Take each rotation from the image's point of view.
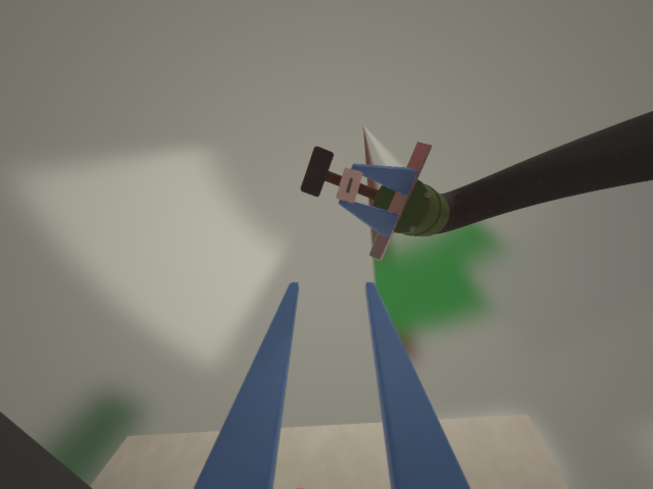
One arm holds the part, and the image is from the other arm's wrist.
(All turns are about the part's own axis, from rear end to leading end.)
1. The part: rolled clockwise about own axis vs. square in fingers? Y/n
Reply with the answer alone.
no
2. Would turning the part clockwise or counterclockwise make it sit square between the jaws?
clockwise
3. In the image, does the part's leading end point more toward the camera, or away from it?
toward
